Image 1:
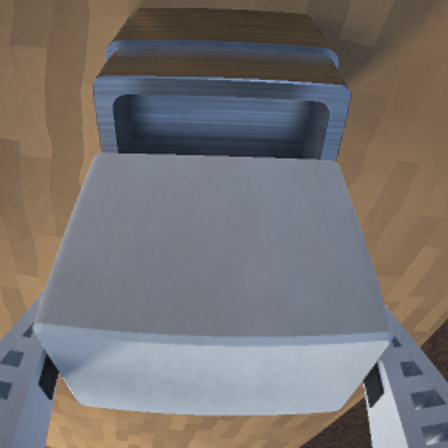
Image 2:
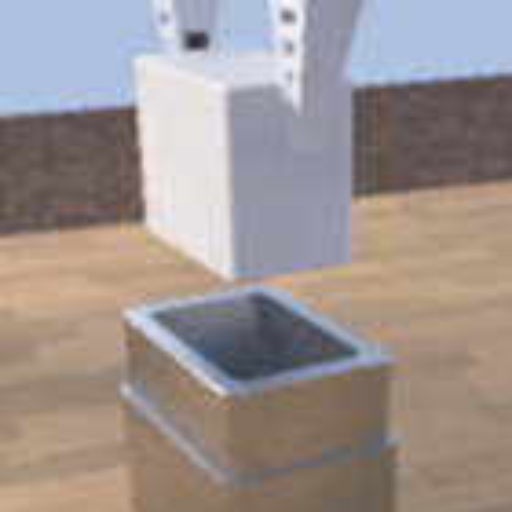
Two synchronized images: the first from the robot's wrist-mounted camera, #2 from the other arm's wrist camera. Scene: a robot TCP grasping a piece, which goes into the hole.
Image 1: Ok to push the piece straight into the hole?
Yes. It's lined up and straight, so guide it straight in.
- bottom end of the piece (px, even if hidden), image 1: (214, 208)
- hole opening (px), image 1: (219, 153)
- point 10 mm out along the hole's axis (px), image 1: (219, 175)
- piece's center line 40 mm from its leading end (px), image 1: (212, 362)
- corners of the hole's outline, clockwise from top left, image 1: (111, 94), (332, 102), (310, 204), (124, 198)
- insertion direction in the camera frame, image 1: [0.01, -0.62, 0.78]
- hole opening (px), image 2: (249, 333)
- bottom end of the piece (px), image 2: (244, 246)
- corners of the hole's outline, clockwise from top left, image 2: (143, 313), (260, 290), (367, 354), (236, 384)
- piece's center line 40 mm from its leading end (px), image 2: (238, 85)
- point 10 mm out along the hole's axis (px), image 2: (248, 296)
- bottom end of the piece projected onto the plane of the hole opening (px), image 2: (248, 331)
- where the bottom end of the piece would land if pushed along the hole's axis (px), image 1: (215, 153)
